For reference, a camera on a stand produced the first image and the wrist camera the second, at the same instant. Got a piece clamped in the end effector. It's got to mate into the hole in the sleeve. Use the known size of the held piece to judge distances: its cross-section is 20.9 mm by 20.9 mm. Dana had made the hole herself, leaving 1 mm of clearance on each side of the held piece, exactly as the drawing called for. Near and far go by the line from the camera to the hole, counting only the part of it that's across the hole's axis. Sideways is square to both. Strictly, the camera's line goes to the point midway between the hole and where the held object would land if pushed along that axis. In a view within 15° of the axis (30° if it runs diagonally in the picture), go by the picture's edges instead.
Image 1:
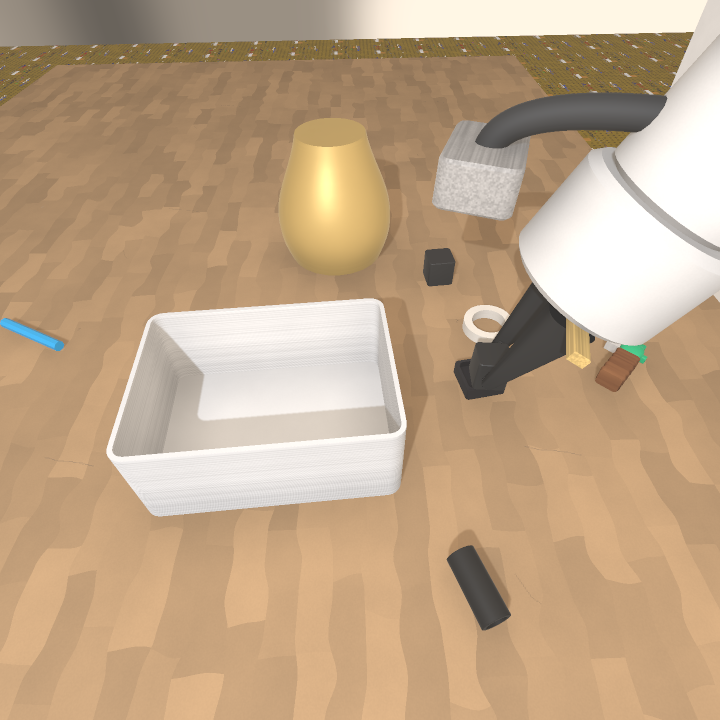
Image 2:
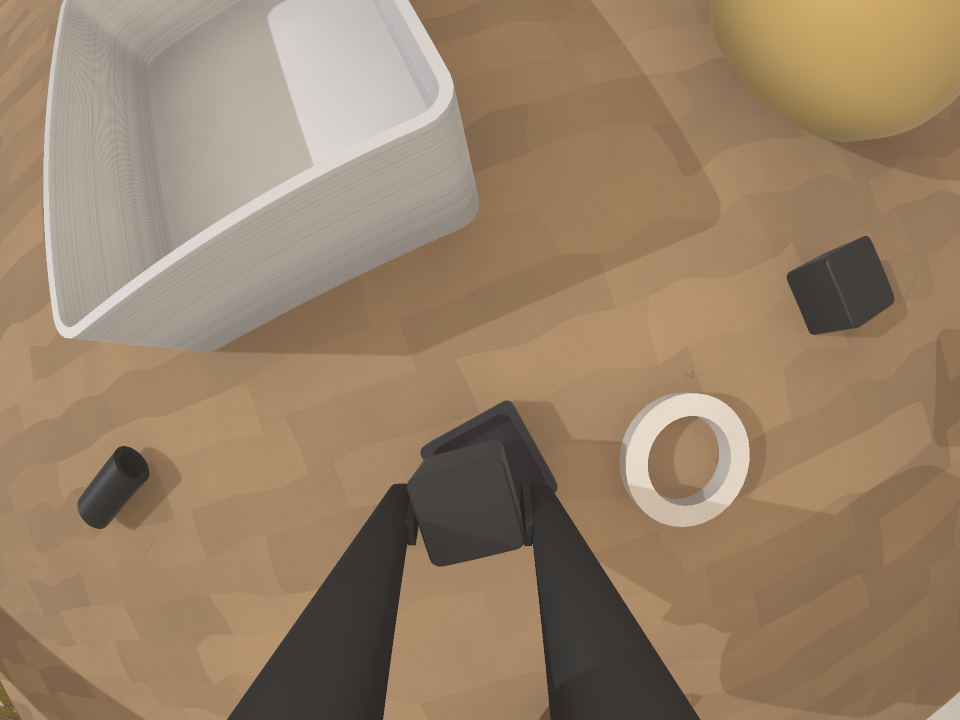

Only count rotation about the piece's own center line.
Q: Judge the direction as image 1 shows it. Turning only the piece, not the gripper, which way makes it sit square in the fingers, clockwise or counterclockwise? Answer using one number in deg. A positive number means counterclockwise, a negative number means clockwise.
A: -15
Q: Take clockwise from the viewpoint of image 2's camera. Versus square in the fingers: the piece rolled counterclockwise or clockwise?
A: Counterclockwise
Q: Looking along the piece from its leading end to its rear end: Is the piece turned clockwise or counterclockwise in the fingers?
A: Clockwise
